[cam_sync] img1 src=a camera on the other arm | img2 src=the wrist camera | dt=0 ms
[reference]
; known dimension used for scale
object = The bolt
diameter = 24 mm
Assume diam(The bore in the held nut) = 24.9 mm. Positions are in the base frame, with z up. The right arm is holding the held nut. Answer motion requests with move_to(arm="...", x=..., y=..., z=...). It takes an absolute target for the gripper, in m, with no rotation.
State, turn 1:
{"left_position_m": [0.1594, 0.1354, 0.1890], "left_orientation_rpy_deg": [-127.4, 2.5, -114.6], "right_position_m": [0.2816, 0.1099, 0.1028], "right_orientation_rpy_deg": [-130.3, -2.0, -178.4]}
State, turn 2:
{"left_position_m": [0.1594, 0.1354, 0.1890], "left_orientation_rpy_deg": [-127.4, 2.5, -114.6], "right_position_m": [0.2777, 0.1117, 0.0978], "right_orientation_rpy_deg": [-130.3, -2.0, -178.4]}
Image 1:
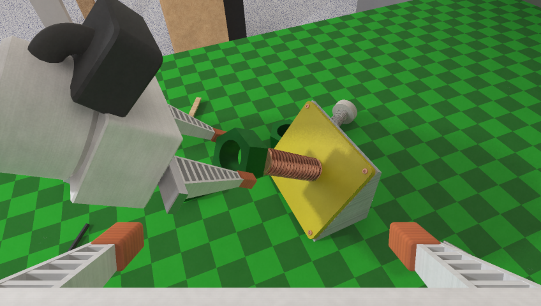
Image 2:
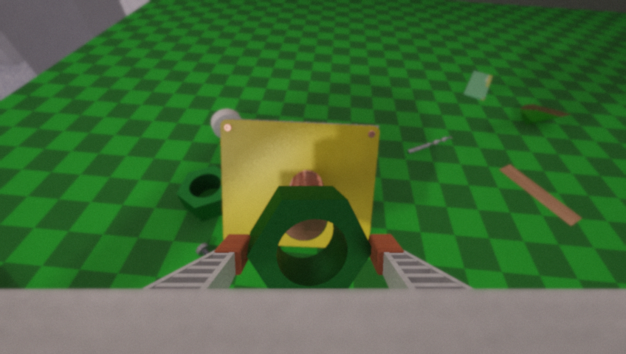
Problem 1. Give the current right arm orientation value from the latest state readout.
[-130.3, -2.0, -178.4]
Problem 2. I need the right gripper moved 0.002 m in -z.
move_to(arm="right", x=0.2777, y=0.1117, z=0.0958)
